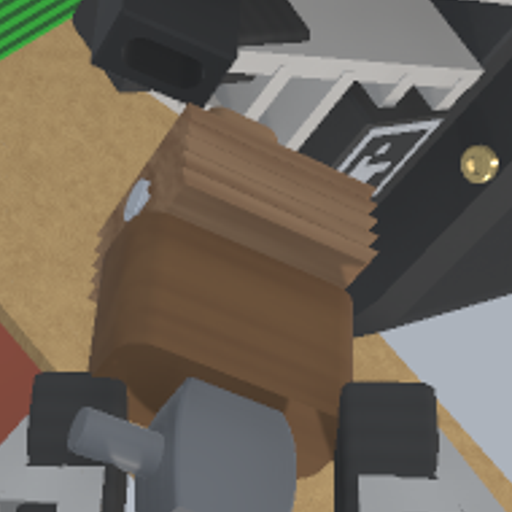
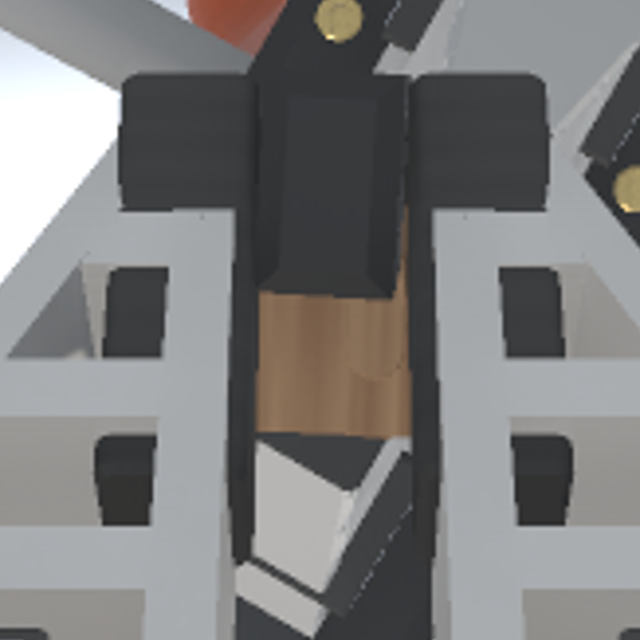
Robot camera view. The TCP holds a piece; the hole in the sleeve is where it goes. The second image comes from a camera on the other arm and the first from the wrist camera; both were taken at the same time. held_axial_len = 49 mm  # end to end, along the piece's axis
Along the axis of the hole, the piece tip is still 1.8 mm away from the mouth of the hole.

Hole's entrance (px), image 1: (163, 63)
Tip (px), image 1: (239, 129)
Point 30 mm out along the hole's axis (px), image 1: (141, 291)
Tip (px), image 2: (376, 317)
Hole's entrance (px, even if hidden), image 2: (346, 168)
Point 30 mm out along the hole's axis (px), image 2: (363, 153)
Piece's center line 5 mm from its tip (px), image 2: (378, 308)
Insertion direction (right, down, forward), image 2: [-0.05, 0.03, -1.00]
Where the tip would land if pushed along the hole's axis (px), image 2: (375, 320)
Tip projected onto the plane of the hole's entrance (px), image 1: (239, 117)

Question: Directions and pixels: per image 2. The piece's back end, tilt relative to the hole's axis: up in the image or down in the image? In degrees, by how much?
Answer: Up, 1°

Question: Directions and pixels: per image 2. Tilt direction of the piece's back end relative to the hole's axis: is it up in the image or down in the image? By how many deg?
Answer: Up, 1°

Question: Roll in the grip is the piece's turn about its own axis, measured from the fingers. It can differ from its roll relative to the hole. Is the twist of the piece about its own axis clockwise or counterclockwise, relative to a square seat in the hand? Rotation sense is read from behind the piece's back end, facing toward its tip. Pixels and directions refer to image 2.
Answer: Clockwise

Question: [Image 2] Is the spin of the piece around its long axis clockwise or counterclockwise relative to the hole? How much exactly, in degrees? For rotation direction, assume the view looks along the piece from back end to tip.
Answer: Clockwise, 1°

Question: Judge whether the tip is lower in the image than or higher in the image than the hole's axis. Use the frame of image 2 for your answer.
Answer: Lower

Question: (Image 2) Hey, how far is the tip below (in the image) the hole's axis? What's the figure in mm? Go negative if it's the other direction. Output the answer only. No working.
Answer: 10

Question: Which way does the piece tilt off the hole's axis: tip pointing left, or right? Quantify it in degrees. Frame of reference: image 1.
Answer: Right, 1°

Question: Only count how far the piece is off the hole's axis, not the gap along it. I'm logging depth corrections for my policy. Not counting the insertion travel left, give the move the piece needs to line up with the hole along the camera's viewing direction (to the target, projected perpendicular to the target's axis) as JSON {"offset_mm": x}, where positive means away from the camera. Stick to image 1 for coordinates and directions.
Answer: {"offset_mm": -6}

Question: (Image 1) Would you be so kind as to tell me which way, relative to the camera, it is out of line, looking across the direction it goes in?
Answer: Away from the camera
